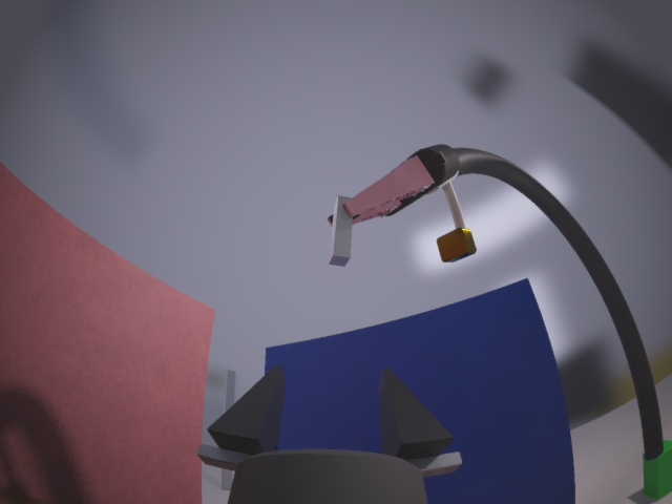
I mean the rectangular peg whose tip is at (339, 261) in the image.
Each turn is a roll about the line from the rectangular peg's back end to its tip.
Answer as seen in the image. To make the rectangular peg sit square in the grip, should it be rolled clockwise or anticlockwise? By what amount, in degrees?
Clockwise, 19 degrees
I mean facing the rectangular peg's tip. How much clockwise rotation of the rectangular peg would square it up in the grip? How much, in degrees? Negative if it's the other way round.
19
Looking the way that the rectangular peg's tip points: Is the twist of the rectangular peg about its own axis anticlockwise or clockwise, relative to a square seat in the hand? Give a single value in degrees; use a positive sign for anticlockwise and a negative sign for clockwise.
-19
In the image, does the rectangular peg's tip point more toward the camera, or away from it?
Toward
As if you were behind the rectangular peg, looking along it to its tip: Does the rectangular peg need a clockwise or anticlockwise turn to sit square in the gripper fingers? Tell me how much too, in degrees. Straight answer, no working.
Anticlockwise, 19 degrees
